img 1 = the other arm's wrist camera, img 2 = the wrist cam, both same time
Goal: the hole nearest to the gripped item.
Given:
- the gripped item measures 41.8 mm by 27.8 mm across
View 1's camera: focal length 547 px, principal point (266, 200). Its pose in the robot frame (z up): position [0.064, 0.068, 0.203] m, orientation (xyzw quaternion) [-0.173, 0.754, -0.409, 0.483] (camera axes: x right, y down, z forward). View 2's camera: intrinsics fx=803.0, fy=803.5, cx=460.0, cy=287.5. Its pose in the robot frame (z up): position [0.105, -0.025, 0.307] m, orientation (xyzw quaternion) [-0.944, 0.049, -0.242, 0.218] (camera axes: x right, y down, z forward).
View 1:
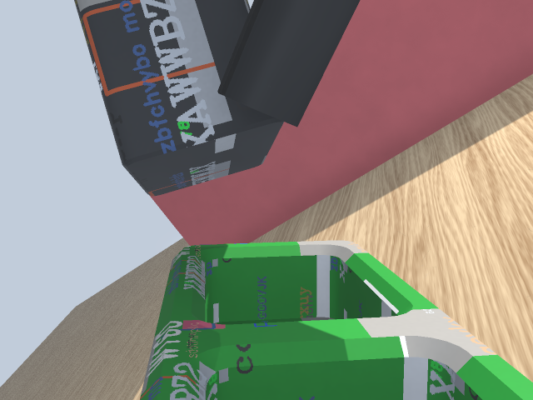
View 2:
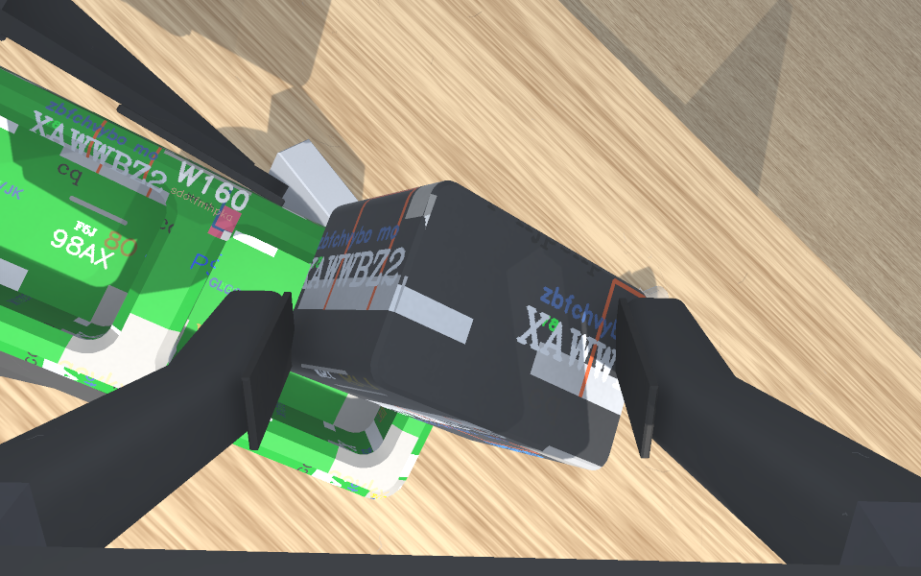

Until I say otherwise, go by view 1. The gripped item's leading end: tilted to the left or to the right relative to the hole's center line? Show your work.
Leading end at (207, 165)
30 mm back along its center line: (164, 24)
If it were straight, that would be at (203, 6)
The difference has a component of 43.7 px to the left
At about 5.16 px/mm, that's 43.7 / 5.16 = 8.5 mm
Its rear end leans asin(8.5 / 30) = 16° that way, so its leading end points to the right
Answer: Right
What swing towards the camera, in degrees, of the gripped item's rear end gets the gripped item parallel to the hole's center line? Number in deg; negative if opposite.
14
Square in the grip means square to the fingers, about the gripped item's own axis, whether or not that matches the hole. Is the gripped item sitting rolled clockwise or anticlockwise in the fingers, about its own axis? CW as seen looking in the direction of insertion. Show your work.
Across its leading end, its midline runs from (141, 184) to (271, 146)
Square in the fingers, that would run from (142, 179) to (264, 152)
So it's rolled about 21° clockwise
Answer: Clockwise
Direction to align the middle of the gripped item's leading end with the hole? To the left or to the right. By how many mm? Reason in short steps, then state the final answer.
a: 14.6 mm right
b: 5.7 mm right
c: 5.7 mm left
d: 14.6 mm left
Leading end at (207, 165), hole at (285, 274)
Gap along the axis ≈ 19.4 mm
Pushed straight in, it lands at (209, 261)
Its miss has a component of 75.9 px to the left
Scale that way ≈ 5.21 px/mm
Offset = 75.9 / 5.21 = 14.6 mm
Answer: a
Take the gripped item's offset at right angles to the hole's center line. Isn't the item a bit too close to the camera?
No
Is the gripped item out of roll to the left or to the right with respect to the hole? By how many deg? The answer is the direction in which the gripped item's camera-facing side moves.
2 deg right
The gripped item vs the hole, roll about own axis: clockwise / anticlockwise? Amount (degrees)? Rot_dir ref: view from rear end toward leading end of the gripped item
2 deg anticlockwise
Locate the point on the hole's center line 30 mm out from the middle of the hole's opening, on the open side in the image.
(285, 108)
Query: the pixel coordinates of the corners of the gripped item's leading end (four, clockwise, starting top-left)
(124, 164), (285, 119), (261, 165), (152, 197)
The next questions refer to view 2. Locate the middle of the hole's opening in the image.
(306, 350)
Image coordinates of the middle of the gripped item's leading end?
(412, 328)
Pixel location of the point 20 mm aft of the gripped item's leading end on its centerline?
(480, 331)
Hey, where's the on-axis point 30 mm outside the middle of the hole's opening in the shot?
(316, 389)
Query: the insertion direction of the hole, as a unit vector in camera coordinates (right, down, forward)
[-0.24, -0.12, 0.96]
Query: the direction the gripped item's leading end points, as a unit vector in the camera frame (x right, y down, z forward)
[-0.55, 0.02, 0.83]
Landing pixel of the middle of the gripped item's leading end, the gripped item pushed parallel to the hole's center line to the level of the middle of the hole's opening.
(394, 310)
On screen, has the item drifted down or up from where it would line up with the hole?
Up
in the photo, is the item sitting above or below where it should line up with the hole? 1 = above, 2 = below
1
